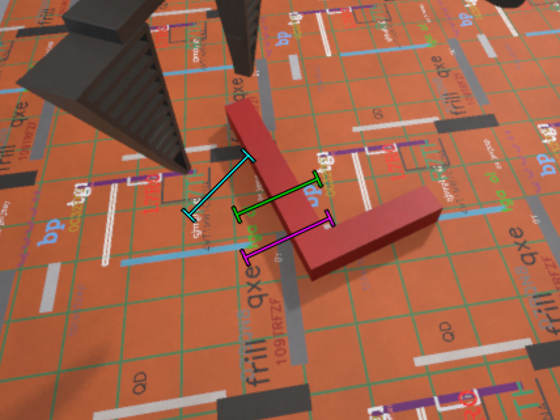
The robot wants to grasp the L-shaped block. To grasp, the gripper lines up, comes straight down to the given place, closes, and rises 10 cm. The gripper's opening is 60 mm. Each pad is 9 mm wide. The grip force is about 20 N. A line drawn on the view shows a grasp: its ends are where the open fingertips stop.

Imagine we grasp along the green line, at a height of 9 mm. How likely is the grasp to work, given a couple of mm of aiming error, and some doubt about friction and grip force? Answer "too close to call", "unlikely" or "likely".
likely
